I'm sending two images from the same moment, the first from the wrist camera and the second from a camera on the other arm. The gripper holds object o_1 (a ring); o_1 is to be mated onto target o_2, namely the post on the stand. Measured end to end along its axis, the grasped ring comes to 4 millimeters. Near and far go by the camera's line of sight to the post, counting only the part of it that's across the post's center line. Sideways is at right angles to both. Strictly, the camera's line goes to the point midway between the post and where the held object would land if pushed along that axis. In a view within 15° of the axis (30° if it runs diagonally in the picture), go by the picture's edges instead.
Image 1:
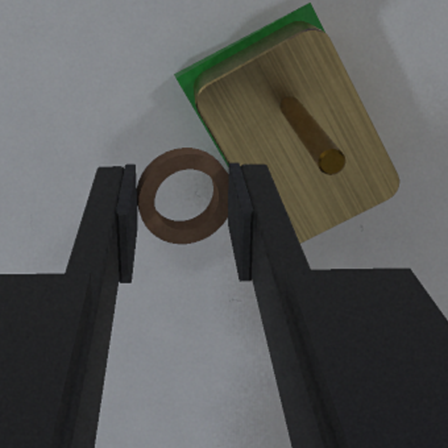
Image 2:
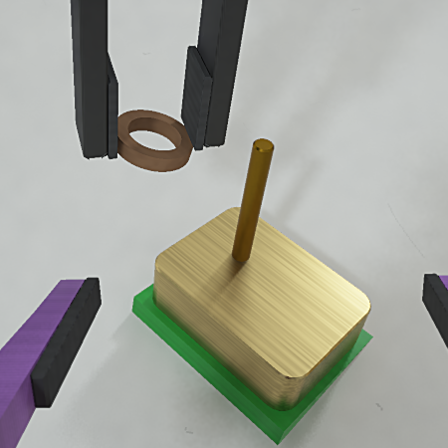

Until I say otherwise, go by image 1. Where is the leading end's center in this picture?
x=182, y=191

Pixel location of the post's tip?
x=332, y=162

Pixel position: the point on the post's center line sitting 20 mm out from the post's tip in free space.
x=362, y=202

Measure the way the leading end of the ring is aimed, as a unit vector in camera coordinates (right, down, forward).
[-0.20, -0.28, 0.94]

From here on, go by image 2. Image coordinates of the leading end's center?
x=150, y=147

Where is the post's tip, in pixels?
x=263, y=144

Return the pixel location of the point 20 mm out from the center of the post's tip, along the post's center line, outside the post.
x=276, y=82

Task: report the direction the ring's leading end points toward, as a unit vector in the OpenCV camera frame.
[-0.33, 0.74, 0.59]

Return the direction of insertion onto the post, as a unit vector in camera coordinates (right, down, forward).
[-0.15, 0.73, 0.67]

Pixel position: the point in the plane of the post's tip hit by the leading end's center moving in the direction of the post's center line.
x=149, y=164

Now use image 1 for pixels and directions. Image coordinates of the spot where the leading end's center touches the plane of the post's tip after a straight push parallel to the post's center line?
x=182, y=181

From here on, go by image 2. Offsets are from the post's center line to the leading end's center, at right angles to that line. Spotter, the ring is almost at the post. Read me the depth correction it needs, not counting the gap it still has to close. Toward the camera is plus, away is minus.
-15.4 mm

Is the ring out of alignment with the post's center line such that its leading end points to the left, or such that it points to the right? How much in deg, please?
left, 11 degrees
